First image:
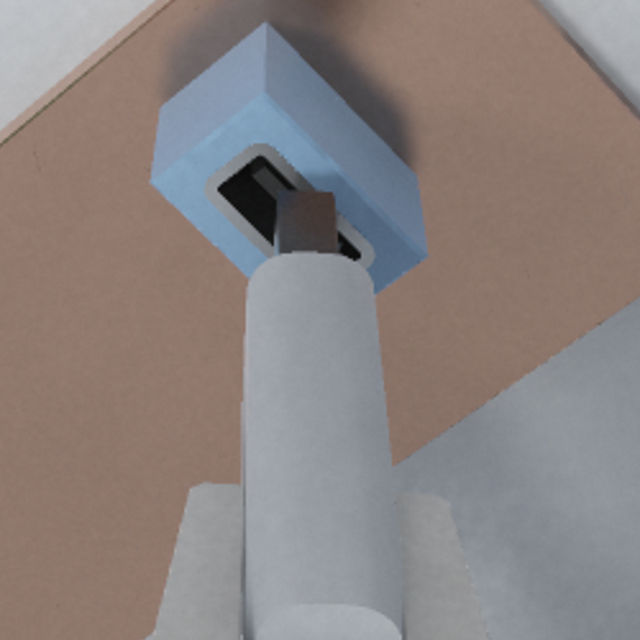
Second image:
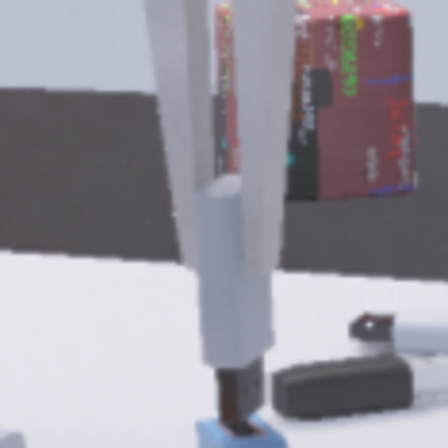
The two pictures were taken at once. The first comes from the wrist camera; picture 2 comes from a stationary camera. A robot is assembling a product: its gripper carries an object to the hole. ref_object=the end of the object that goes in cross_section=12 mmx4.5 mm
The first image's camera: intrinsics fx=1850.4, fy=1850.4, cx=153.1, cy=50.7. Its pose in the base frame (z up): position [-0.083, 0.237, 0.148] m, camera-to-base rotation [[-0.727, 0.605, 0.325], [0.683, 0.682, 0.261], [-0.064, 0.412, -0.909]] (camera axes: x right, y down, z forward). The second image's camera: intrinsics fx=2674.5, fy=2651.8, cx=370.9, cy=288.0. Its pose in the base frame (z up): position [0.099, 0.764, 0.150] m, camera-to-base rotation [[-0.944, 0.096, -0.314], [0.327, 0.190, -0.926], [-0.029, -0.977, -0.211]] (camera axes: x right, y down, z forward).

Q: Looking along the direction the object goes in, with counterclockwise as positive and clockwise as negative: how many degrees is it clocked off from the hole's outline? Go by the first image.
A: -44°
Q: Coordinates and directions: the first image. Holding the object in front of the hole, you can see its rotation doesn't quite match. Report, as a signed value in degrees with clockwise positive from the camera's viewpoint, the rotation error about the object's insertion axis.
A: +44 degrees
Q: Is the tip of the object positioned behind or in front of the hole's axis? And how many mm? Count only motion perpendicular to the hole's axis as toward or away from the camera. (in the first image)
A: Behind, 1.0 mm
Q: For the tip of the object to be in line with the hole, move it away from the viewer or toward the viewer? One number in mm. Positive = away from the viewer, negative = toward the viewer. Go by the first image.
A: -1.0
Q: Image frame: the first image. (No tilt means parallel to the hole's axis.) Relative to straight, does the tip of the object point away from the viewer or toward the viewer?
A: toward
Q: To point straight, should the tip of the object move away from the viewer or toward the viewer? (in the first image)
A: away
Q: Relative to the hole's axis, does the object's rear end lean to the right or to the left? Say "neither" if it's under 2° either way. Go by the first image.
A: neither
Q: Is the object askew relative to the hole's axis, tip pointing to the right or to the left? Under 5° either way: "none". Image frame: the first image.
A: none
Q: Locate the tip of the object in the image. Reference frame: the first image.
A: (302, 252)
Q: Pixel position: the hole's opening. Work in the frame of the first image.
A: (289, 222)
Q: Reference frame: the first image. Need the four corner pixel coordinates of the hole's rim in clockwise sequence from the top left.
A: (214, 188), (261, 152), (364, 255), (317, 289)
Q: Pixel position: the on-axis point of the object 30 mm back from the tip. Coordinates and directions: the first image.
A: (315, 521)
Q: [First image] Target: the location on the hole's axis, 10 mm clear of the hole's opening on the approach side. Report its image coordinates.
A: (290, 287)
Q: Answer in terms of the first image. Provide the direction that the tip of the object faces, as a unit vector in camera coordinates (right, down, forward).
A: [0.04, -0.49, 0.87]
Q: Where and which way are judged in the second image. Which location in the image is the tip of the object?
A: (242, 414)
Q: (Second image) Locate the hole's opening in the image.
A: (241, 428)
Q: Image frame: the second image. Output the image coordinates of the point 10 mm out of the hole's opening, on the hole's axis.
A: (238, 377)
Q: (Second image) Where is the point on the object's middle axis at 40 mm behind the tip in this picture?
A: (230, 211)
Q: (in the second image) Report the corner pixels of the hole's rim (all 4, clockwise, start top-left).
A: (219, 421), (244, 419), (263, 434), (237, 437)
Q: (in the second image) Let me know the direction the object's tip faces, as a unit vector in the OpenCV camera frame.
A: [0.04, 0.96, 0.29]
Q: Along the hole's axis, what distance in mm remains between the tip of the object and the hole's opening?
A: 3.0 mm
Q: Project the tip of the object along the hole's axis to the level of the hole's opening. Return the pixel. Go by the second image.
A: (243, 429)
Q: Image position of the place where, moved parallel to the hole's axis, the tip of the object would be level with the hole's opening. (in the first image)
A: (301, 233)
